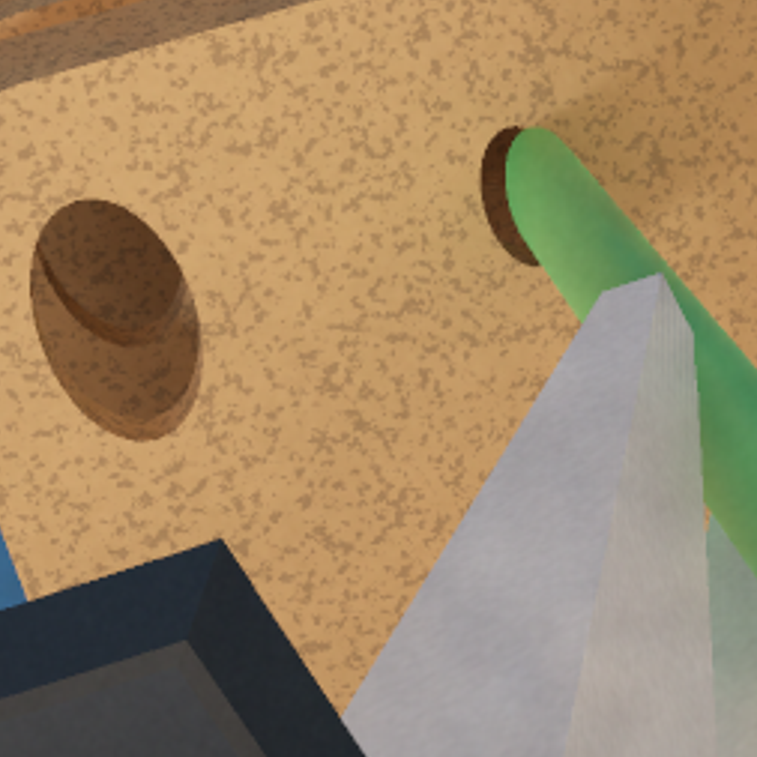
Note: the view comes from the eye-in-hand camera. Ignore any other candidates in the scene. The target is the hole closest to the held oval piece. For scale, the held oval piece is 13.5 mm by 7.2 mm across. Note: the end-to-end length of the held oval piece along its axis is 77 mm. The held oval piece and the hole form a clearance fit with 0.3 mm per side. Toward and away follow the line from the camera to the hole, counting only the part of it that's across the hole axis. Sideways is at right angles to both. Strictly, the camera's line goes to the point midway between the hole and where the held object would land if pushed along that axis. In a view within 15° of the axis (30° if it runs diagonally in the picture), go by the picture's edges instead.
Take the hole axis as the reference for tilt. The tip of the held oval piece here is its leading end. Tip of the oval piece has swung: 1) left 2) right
1

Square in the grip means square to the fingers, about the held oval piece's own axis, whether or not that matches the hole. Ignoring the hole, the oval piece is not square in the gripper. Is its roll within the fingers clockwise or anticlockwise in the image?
Clockwise

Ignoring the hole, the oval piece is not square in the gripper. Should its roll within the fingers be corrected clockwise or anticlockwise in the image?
Anticlockwise

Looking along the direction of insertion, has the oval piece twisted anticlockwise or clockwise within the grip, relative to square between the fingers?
clockwise

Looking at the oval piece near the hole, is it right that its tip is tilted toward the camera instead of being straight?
No

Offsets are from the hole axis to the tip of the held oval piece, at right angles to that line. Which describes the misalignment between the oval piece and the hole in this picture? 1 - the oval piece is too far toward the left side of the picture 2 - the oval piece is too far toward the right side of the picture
2
